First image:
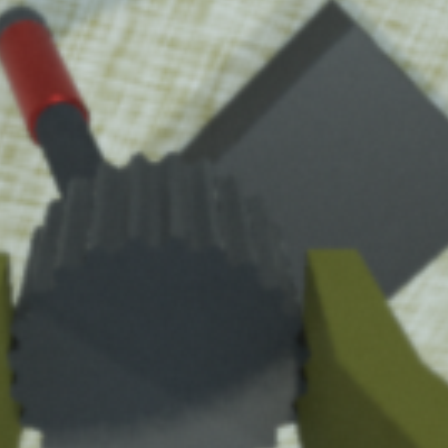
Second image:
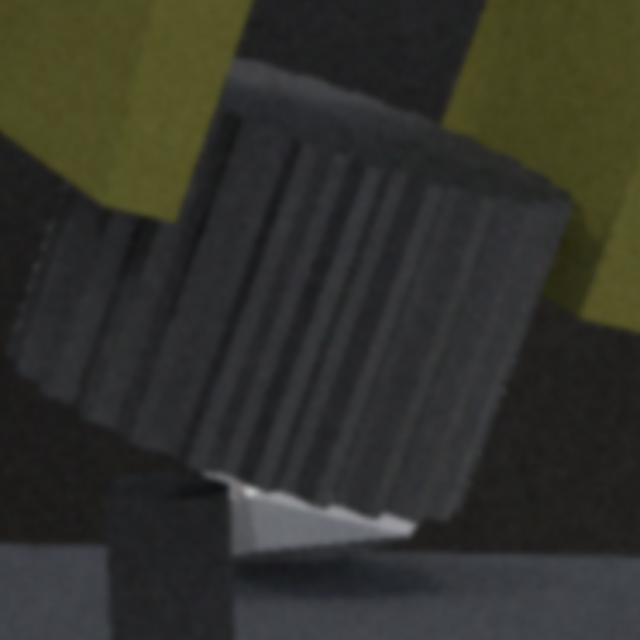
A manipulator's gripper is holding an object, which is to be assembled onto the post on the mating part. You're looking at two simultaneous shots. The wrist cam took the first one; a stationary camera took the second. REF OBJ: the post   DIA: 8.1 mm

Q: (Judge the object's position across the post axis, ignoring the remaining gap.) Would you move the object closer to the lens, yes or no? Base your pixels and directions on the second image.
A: No

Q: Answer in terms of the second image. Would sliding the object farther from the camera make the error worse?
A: No

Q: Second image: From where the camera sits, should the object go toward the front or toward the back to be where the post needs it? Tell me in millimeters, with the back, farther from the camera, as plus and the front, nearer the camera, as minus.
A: +8.5 mm

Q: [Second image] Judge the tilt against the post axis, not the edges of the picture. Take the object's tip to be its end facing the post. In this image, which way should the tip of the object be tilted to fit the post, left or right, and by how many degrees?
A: Right, 21 degrees

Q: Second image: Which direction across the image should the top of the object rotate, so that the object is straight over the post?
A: Left

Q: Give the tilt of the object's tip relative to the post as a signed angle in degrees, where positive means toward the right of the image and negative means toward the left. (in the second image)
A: -21°

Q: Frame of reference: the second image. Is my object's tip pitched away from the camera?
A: Yes.

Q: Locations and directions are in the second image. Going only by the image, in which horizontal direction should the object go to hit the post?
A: Leftward

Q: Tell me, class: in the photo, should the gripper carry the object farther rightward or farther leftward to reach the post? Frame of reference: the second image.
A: It should carry it farther leftward.
